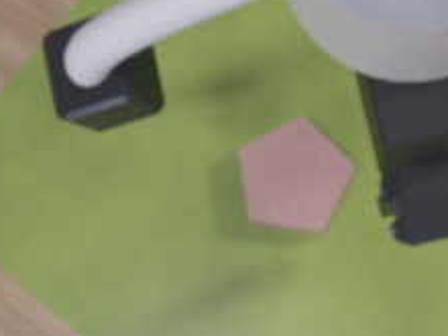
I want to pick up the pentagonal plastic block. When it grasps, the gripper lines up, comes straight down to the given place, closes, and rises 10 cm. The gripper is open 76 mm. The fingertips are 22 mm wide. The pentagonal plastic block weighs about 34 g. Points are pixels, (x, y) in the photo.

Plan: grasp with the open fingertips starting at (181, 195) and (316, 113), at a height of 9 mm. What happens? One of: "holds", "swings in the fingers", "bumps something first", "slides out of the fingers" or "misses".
holds
